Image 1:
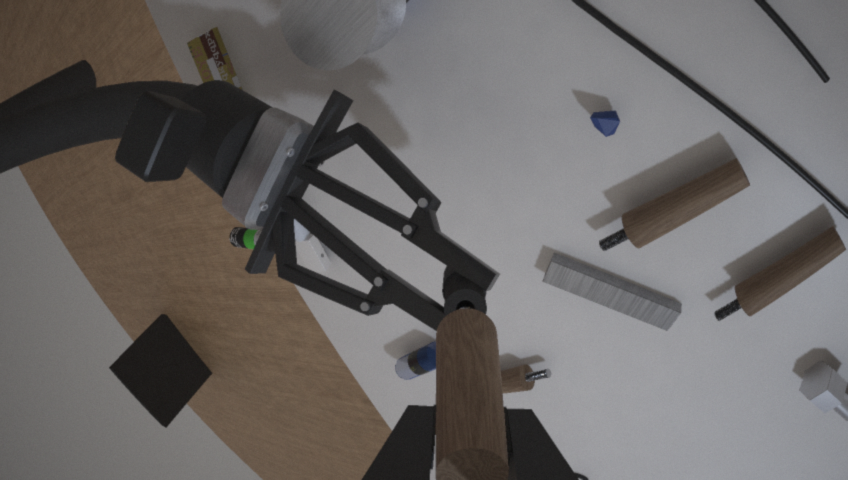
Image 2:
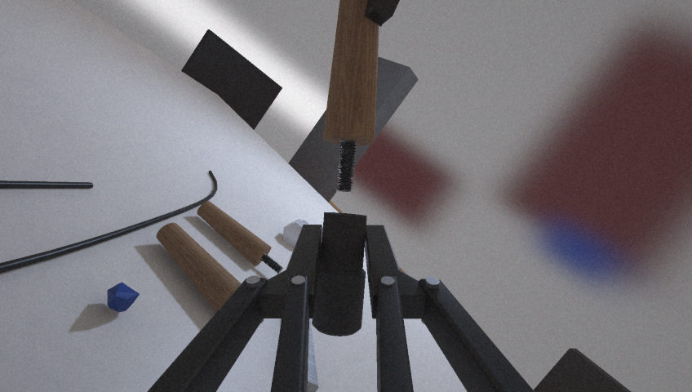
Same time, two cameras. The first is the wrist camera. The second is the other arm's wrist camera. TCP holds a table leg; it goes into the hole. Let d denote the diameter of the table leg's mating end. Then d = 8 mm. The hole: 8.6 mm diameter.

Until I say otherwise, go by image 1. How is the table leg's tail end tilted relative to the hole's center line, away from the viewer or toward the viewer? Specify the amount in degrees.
0.0 deg
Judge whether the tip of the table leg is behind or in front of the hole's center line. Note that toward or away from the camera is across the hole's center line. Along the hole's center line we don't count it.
in front
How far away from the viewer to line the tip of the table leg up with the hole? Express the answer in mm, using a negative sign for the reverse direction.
1.5
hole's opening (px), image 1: [465, 309]
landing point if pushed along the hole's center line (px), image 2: [342, 214]
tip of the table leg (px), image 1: [465, 314]
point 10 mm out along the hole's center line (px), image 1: [465, 317]
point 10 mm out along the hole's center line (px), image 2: [347, 192]
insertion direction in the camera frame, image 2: [-0.08, 1.00, -0.01]
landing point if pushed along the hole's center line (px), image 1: [465, 306]
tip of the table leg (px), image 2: [344, 191]
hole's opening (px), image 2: [345, 214]
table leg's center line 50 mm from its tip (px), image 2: [353, 81]
